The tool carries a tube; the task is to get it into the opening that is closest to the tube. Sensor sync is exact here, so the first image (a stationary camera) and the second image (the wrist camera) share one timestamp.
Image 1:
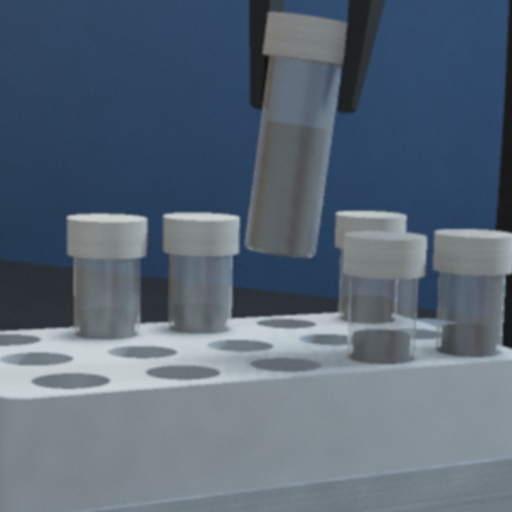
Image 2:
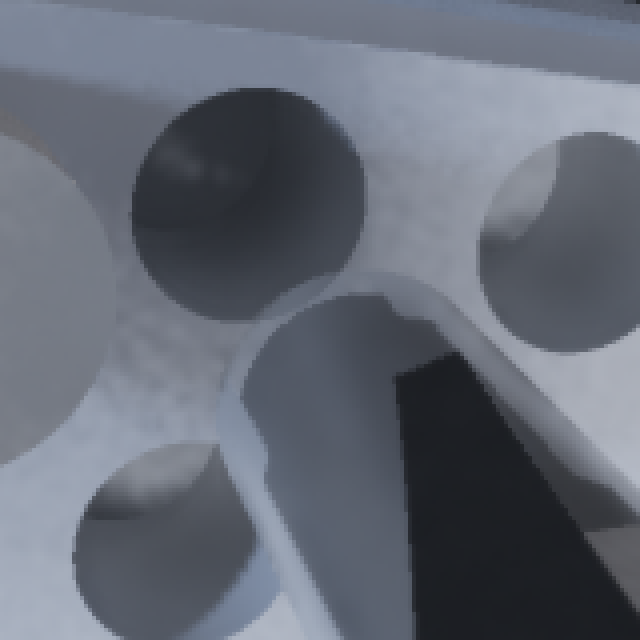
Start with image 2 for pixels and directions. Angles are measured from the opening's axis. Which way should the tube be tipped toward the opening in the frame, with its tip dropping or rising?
rising
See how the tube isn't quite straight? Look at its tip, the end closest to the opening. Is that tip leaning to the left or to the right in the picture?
Right
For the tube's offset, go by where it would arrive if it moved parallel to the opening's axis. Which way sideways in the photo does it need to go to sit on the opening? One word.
right
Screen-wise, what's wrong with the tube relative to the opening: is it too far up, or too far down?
It's too far down on the screen.
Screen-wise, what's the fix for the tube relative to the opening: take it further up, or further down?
Take it further up on the screen.
